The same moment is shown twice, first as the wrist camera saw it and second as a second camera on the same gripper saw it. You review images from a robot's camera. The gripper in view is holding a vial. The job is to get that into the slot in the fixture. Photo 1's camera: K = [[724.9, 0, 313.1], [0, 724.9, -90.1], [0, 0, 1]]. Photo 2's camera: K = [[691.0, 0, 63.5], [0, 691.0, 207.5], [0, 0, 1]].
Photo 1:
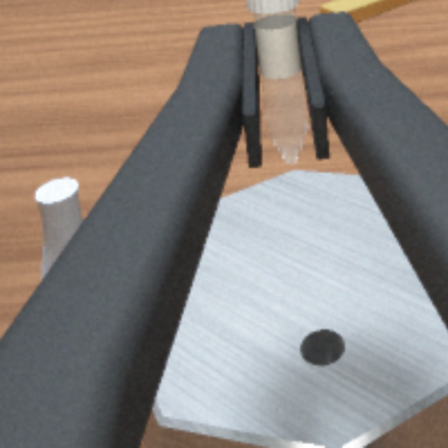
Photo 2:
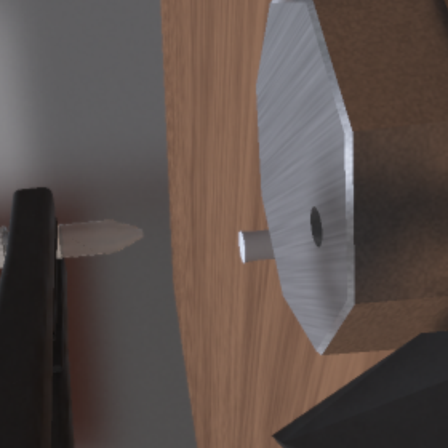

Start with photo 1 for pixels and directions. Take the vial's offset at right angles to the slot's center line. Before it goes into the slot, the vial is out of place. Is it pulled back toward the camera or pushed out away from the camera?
Pushed out
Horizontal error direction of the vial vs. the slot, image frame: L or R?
L
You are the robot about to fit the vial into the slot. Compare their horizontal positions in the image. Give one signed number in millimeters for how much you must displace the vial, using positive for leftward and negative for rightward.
-2.4 mm
